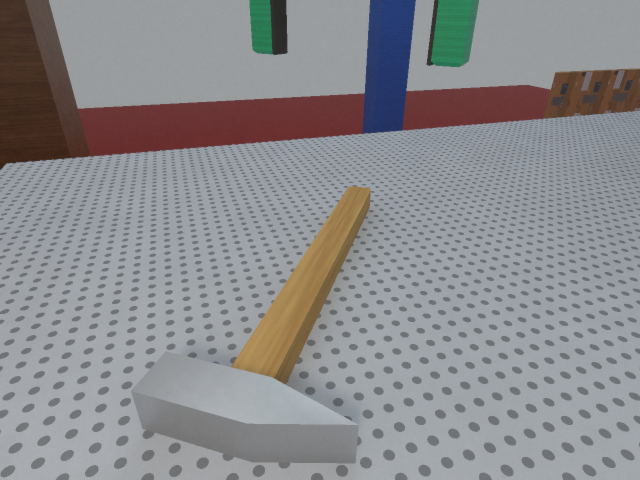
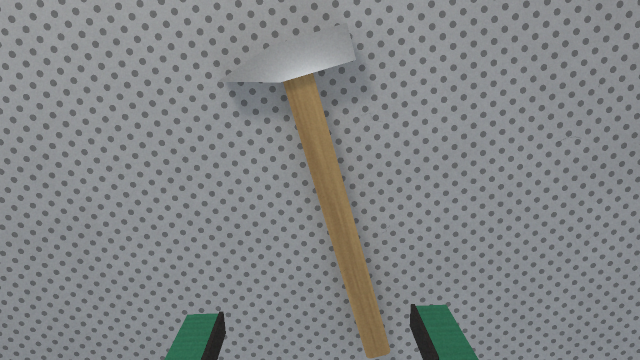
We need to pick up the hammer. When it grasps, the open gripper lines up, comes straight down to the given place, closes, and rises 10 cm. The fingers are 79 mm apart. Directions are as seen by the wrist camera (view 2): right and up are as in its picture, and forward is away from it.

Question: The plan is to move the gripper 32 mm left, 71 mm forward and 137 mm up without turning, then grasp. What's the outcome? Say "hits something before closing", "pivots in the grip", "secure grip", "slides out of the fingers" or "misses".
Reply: misses
